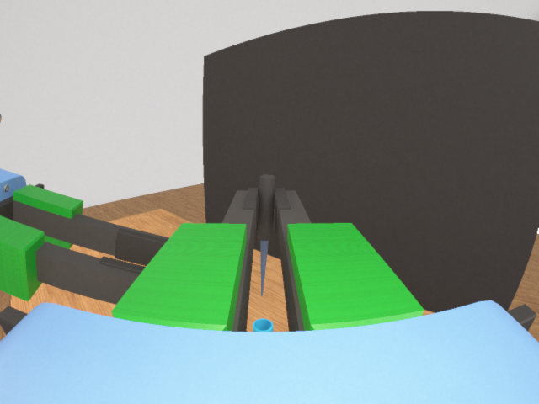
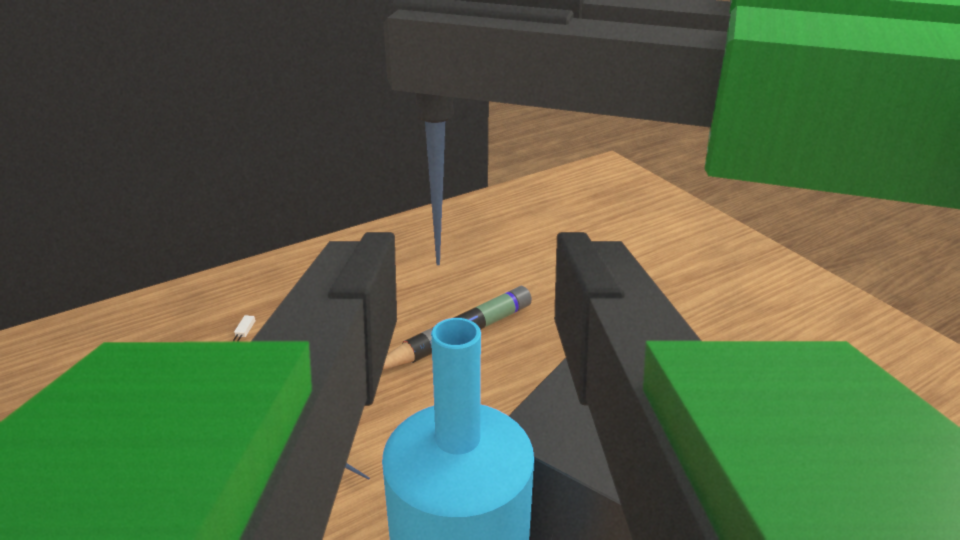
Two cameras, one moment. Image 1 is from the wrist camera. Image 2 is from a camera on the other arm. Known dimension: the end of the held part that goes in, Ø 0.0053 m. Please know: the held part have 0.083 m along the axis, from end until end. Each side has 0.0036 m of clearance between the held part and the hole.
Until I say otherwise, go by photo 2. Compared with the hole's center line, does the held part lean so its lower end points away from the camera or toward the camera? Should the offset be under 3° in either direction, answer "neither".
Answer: neither
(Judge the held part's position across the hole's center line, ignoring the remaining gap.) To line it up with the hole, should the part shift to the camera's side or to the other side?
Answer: the camera's side
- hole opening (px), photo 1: [263, 324]
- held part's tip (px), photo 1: [261, 295]
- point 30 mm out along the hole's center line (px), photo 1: [263, 292]
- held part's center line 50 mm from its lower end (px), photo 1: [265, 229]
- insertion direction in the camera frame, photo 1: [-0.02, 0.96, 0.27]
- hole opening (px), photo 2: [456, 332]
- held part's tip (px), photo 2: [438, 264]
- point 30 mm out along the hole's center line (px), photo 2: [454, 247]
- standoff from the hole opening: 23.9 mm
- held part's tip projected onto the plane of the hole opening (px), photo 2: [440, 330]
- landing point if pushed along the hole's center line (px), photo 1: [261, 320]
